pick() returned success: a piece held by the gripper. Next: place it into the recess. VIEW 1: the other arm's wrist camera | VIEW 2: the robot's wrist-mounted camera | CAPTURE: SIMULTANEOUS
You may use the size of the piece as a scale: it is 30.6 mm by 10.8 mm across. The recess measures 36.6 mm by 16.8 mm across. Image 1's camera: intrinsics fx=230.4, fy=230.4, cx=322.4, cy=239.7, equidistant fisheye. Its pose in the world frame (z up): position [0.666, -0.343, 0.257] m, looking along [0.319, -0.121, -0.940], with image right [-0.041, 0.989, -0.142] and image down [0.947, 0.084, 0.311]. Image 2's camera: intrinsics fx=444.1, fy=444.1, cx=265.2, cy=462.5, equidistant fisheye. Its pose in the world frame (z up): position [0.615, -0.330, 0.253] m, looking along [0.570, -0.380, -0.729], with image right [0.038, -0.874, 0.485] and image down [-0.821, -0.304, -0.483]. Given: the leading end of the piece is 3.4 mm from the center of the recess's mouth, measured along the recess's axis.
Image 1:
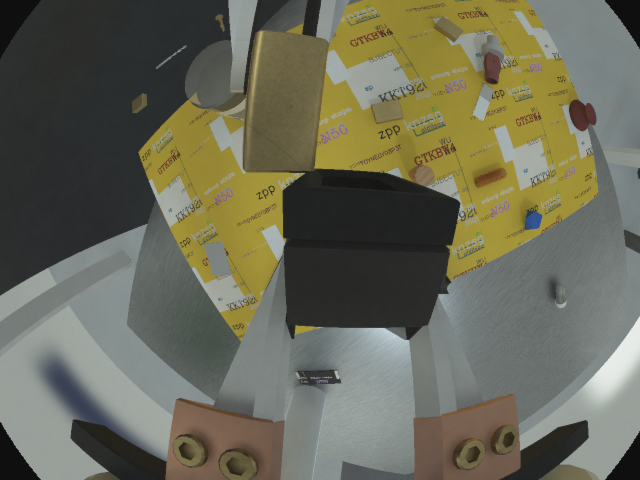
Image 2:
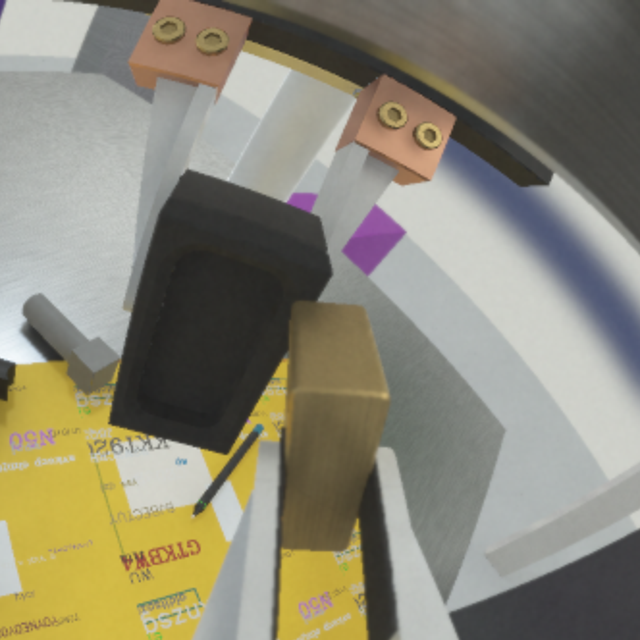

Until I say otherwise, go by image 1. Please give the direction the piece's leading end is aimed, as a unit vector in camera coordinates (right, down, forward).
[-0.11, 0.89, 0.44]
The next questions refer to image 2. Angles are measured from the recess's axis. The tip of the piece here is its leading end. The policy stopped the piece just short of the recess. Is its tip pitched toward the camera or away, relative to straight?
Its tip is pitched away from the camera.
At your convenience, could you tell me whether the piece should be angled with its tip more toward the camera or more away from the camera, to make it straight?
Toward
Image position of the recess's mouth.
[199, 360]
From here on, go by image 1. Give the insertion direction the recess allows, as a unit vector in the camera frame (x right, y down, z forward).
[-0.04, 0.93, 0.36]
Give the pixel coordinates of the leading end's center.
[268, 159]
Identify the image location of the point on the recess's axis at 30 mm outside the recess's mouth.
[363, 51]
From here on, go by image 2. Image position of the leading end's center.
[319, 387]
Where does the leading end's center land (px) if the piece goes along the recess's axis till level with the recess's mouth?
[318, 373]
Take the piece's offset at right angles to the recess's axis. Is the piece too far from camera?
Yes
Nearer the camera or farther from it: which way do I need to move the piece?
Nearer the camera.
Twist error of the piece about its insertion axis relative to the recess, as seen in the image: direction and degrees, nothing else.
counterclockwise 21°
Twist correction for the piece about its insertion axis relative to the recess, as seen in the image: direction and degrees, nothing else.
clockwise 21°
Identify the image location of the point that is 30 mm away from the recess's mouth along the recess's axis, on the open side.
[171, 524]
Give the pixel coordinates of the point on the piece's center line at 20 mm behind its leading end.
[325, 481]
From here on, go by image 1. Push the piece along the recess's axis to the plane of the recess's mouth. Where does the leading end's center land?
[268, 175]
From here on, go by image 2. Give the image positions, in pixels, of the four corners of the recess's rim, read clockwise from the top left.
[179, 248], [293, 287], [214, 439], [130, 417]
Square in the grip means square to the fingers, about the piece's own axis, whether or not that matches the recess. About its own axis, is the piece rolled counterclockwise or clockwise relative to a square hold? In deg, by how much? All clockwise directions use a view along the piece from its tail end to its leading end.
0°
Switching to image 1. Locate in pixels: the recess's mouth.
[358, 176]
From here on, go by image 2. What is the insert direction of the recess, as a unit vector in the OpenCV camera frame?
[0.02, -0.80, 0.60]
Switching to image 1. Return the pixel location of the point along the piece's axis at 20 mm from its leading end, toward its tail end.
[277, 64]
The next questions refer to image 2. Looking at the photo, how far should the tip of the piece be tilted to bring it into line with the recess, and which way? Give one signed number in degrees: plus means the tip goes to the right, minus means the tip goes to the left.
-2°
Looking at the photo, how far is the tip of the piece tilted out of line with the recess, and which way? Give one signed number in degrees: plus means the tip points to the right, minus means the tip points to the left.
2°
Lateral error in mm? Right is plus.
19.6 mm
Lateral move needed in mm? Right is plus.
-19.6 mm
